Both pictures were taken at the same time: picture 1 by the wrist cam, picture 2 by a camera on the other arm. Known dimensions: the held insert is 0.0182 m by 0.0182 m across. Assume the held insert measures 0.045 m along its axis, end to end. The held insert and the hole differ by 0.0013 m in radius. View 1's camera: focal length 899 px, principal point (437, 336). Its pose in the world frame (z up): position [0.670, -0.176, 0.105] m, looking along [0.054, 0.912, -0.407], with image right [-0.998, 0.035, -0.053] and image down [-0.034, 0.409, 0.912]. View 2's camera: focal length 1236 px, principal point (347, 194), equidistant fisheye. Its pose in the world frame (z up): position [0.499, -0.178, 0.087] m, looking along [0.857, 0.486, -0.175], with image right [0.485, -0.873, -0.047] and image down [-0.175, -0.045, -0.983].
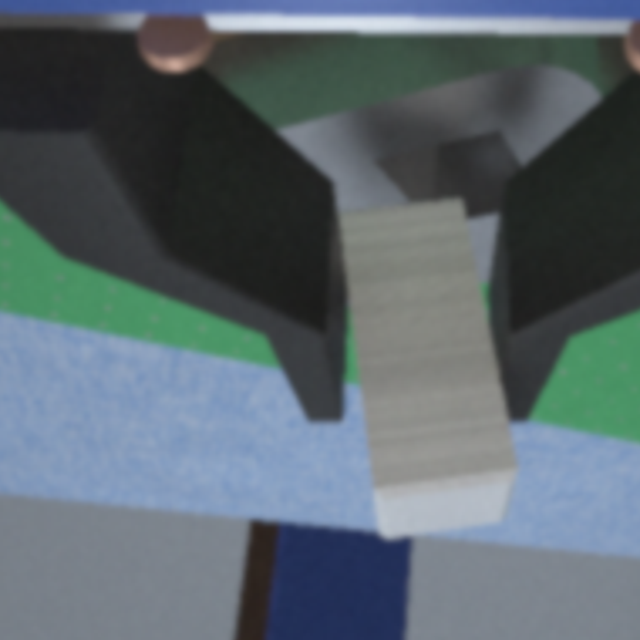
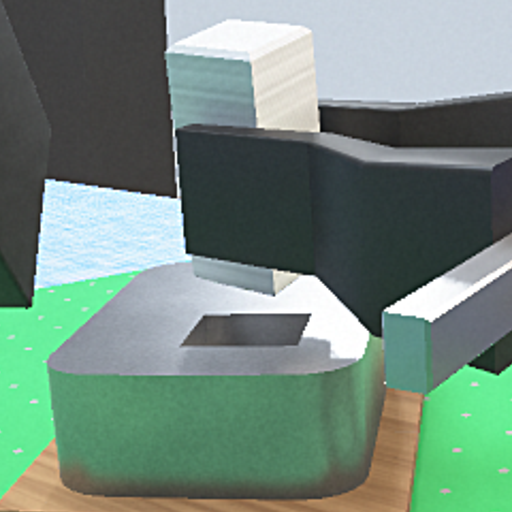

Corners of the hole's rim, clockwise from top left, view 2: (204, 314), (312, 312), (297, 345), (179, 346)
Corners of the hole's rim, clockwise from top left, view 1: (372, 160), (499, 129), (547, 203), (431, 227)
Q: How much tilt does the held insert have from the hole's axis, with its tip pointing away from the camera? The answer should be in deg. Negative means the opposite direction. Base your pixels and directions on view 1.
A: 6
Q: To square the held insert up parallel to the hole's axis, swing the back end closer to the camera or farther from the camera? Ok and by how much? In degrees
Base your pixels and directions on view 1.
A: Farther, 6 degrees
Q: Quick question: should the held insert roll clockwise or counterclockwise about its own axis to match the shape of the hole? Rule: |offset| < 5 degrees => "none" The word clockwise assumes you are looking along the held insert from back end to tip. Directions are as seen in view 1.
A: Counterclockwise
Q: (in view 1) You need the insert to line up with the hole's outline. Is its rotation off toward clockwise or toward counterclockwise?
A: It's off toward clockwise.
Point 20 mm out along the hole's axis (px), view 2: (241, 220)
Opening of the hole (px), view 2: (248, 329)
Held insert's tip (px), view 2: (263, 269)
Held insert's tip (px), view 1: (400, 236)
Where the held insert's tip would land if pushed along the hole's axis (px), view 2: (266, 315)
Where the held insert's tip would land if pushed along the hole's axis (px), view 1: (404, 189)
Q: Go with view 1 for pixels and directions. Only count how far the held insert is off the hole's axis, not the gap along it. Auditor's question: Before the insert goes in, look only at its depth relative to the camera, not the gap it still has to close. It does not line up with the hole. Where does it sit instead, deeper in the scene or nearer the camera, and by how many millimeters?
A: Deeper in the scene, 2.9 mm
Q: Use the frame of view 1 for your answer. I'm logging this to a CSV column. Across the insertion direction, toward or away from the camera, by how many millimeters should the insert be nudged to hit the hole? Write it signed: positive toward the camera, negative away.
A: 2.9
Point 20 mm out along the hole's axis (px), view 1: (456, 296)
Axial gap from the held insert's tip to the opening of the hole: 8.7 mm
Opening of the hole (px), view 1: (462, 182)
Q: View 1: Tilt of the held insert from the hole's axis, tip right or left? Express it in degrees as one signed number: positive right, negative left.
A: -12
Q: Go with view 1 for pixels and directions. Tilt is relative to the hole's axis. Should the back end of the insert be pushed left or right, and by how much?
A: Left, 12°
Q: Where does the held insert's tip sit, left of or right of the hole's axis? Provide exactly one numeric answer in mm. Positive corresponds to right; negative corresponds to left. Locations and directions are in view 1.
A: -9.1
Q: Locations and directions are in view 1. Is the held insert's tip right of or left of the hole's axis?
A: Left
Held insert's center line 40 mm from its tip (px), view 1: (440, 476)
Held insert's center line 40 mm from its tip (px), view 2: (241, 62)
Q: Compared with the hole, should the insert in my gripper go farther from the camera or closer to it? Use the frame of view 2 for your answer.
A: It should go closer to the camera.
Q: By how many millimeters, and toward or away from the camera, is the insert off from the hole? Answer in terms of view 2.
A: 8.9 mm away from the camera.
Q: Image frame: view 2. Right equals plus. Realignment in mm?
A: -3.4 mm
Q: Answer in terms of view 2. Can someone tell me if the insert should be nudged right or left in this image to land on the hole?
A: It should be nudged left.
